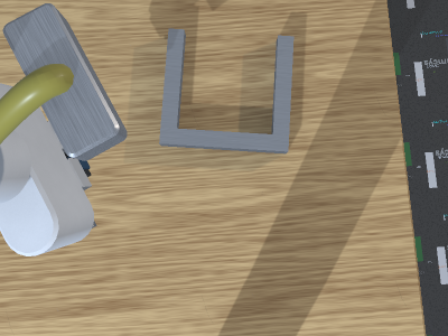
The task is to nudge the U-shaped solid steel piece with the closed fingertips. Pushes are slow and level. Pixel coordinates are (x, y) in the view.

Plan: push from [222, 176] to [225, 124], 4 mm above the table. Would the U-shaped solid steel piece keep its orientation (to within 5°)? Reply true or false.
true
